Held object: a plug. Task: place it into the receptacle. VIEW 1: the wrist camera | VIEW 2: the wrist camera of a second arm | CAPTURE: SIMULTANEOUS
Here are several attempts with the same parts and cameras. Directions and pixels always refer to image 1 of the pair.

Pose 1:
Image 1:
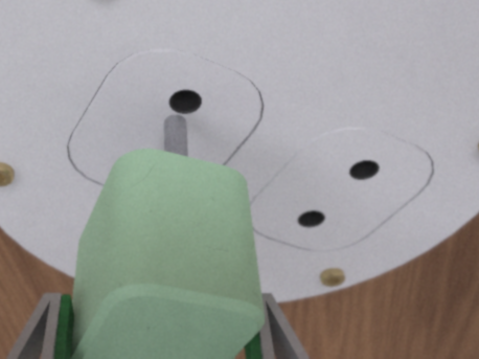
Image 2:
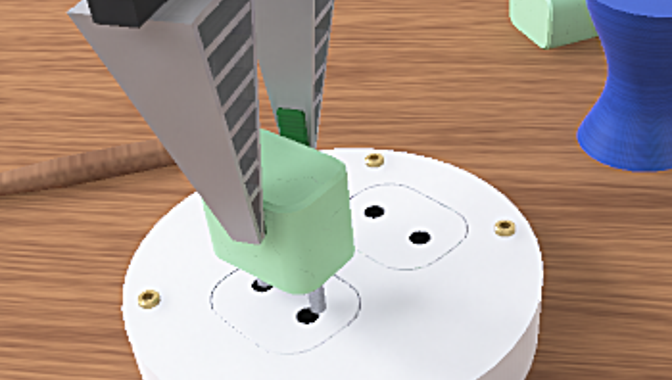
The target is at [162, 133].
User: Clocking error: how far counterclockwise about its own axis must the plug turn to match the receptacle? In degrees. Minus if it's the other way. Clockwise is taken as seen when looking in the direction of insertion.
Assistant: -8
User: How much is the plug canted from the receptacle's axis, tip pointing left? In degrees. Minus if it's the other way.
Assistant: -1
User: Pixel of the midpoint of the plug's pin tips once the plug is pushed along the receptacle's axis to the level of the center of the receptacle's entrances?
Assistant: [158, 142]

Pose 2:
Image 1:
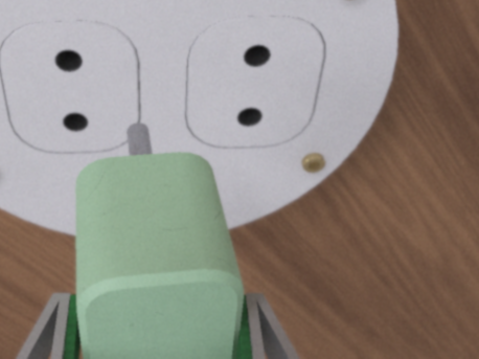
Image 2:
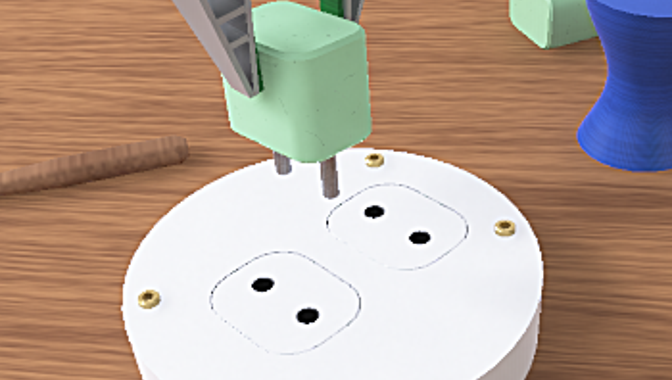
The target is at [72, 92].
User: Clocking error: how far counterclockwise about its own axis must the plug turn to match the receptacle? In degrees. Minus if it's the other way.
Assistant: 0
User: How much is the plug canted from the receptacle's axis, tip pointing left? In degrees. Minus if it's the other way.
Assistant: 3
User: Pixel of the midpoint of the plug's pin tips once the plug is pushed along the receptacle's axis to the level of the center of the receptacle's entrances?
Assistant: [136, 79]
